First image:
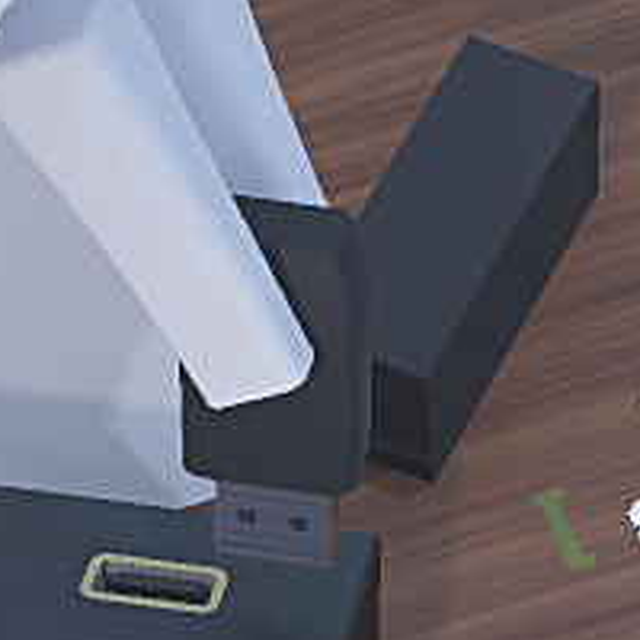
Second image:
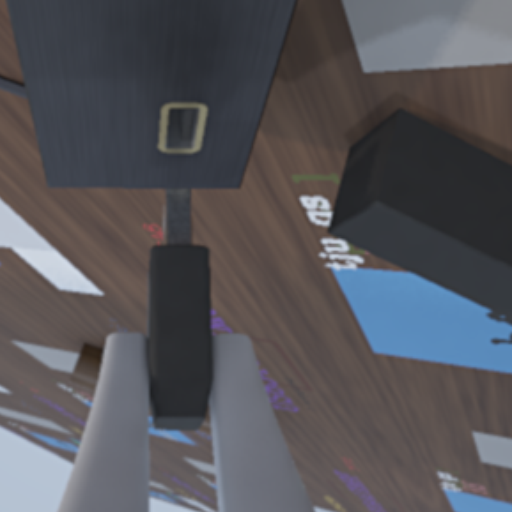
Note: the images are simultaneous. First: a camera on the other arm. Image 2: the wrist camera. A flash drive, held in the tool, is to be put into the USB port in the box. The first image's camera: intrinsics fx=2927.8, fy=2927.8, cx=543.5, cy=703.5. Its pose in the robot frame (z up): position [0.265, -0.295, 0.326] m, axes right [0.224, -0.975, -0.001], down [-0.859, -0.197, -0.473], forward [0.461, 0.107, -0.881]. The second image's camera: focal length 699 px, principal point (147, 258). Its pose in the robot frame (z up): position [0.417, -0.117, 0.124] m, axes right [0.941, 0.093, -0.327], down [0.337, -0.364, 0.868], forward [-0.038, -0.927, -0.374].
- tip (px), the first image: (277, 548)
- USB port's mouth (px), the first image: (154, 583)
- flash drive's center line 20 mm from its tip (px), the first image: (276, 395)
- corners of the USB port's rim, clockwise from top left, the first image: (102, 560), (218, 575), (207, 607), (89, 591)
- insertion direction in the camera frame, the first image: [-0.05, 0.74, 0.68]
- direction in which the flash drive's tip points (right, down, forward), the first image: [-0.06, 0.73, 0.69]
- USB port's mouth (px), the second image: (181, 129)
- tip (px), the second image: (176, 202)
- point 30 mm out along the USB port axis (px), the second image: (186, 293)
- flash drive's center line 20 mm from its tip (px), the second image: (177, 305)
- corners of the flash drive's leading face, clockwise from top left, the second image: (165, 187), (191, 187), (186, 217), (162, 216)
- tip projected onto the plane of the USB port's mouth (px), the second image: (175, 168)
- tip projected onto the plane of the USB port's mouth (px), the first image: (278, 601)
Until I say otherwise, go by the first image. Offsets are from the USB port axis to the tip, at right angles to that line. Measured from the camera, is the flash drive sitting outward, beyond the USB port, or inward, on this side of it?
Inward
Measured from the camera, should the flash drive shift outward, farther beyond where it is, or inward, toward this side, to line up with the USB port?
Outward
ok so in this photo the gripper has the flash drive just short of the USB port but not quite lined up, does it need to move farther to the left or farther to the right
farther to the left
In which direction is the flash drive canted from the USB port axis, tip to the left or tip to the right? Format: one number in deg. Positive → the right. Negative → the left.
-0.4
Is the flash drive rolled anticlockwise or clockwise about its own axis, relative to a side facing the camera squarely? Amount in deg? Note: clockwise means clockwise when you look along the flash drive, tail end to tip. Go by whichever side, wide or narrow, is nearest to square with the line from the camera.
12.4° clockwise
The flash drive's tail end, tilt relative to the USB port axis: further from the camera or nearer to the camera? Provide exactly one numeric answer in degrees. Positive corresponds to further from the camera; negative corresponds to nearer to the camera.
-0.9
